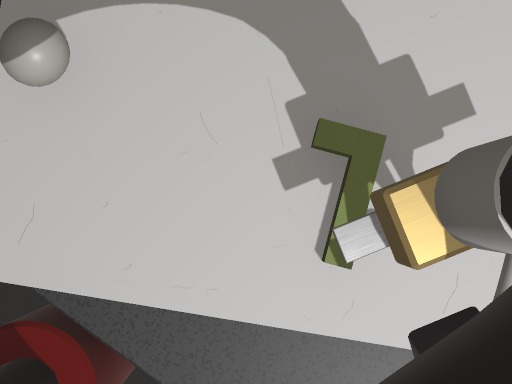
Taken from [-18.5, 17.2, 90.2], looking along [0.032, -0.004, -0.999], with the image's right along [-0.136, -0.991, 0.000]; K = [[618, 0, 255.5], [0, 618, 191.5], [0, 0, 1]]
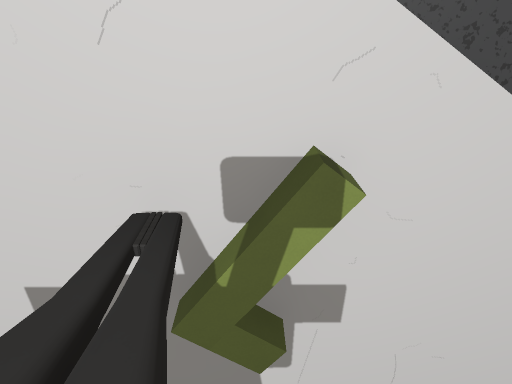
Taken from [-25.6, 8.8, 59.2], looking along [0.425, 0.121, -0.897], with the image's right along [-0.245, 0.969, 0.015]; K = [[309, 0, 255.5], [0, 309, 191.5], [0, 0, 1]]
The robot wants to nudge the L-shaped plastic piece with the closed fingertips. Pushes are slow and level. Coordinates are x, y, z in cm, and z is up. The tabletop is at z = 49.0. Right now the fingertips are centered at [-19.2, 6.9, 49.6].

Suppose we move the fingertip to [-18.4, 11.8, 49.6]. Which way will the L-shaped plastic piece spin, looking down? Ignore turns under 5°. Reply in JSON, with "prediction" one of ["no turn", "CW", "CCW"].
{"prediction": "CW"}
